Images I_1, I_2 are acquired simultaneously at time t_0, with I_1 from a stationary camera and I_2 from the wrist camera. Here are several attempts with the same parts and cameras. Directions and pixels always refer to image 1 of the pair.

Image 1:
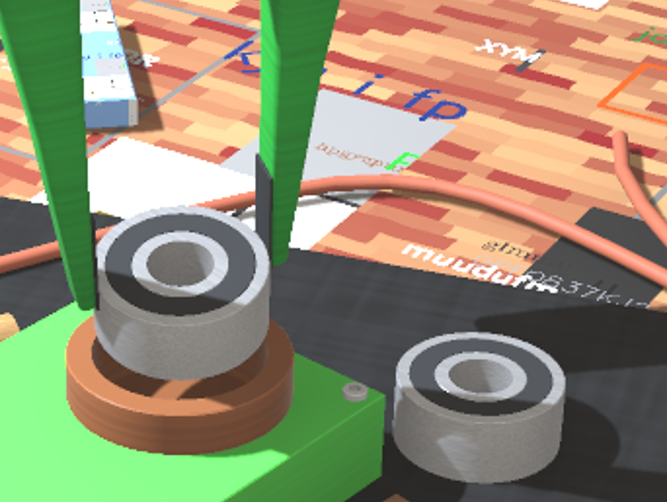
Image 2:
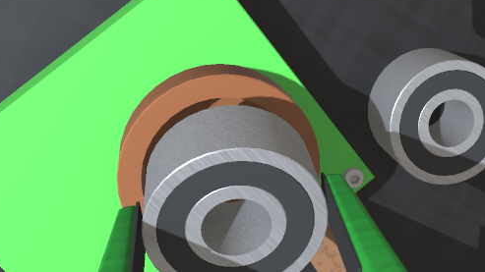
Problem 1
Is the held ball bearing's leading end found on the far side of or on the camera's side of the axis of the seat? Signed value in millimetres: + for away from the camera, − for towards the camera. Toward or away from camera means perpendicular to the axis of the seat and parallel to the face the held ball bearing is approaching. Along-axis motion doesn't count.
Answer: 2.9
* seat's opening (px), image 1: (179, 351)
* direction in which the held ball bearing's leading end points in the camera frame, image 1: [0.04, 0.72, 0.69]

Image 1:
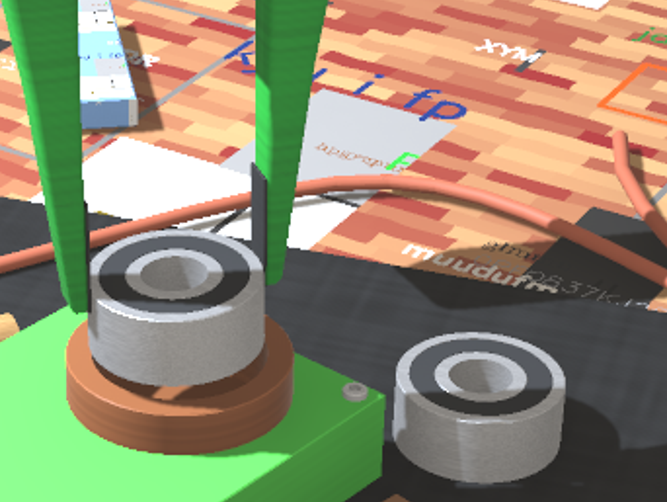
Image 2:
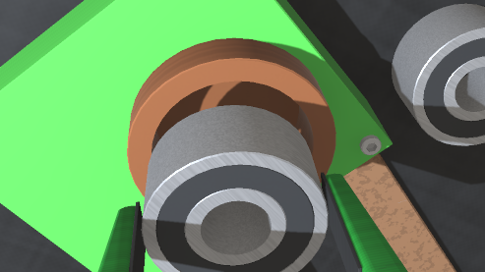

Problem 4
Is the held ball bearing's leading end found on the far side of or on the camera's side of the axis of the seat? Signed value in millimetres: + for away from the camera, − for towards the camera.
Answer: -3.1
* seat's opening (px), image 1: (179, 351)
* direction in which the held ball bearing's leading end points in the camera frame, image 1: [0.04, 0.85, 0.53]

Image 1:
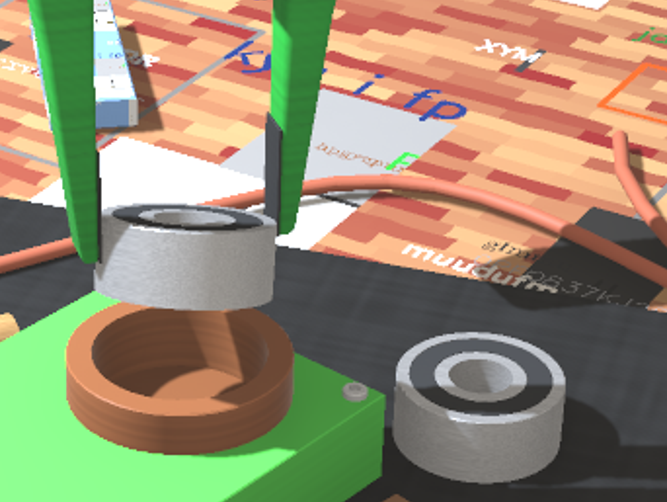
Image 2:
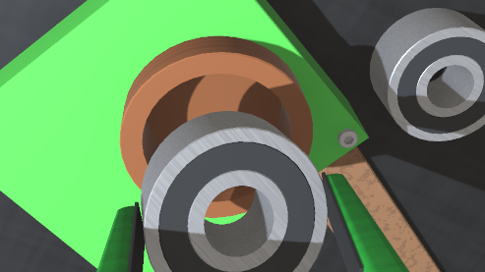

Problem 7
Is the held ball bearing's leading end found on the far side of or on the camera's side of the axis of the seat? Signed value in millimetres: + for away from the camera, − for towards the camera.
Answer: -3.2
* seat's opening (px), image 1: (179, 351)
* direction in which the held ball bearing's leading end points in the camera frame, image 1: [-0.05, 0.98, 0.20]

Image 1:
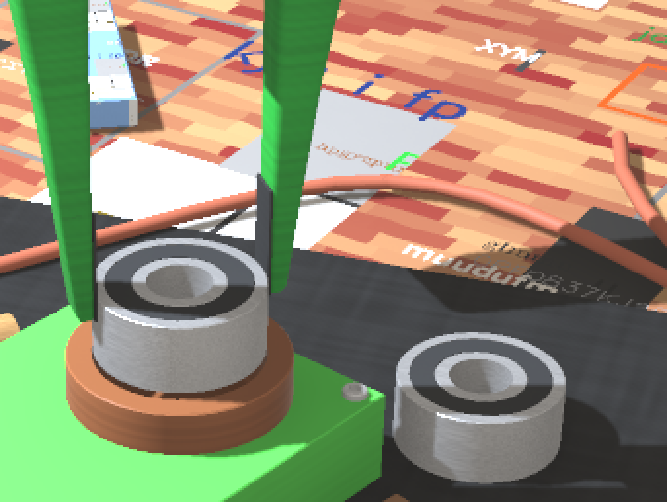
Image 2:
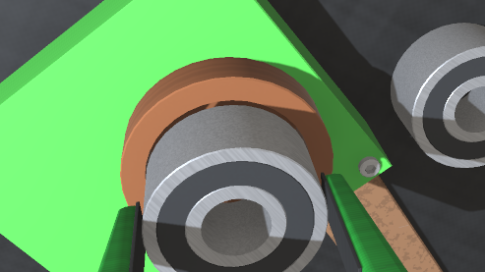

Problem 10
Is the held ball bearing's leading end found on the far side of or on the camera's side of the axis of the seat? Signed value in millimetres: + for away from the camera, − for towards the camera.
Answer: 0.0
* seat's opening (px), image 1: (179, 351)
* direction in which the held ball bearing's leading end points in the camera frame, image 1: [0.01, 0.85, 0.52]

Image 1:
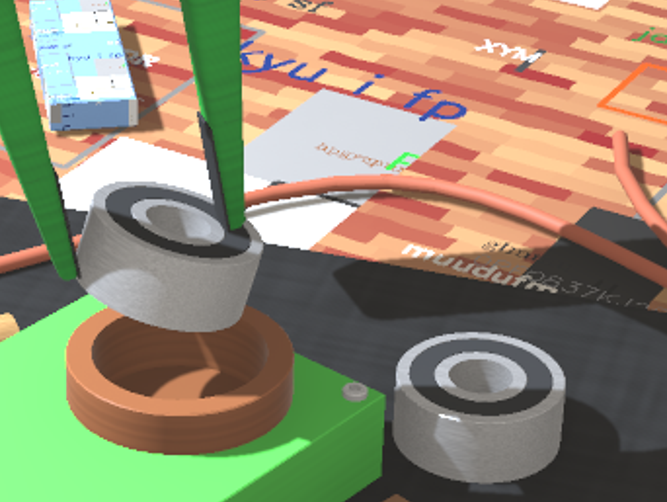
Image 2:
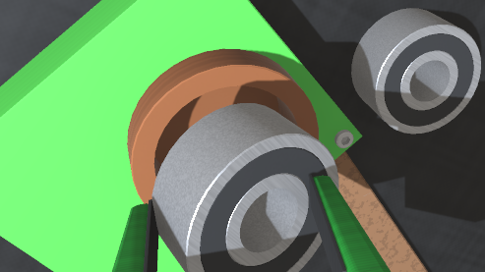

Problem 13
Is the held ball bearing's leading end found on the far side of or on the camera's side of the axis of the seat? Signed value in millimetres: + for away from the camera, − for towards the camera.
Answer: 2.9
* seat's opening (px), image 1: (179, 351)
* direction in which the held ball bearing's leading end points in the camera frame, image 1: [-0.26, 0.86, 0.43]
